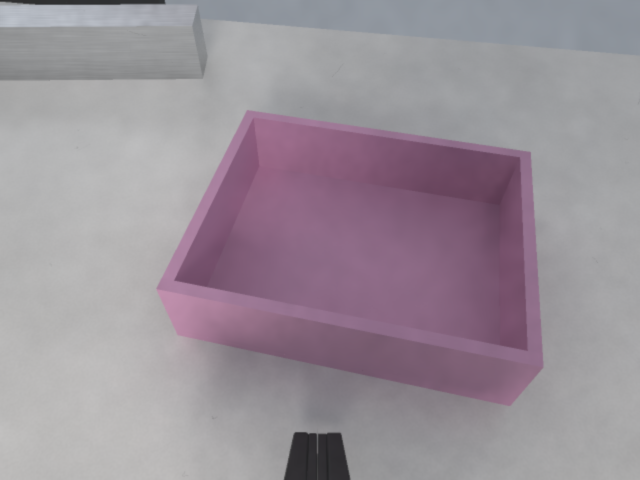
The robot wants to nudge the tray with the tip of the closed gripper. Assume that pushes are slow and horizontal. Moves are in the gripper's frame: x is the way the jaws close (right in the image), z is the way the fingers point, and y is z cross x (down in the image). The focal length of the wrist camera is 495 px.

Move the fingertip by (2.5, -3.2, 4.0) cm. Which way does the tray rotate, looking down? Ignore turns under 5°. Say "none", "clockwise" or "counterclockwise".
counterclockwise

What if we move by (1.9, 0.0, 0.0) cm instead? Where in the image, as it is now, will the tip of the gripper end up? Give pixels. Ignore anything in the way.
(384, 448)
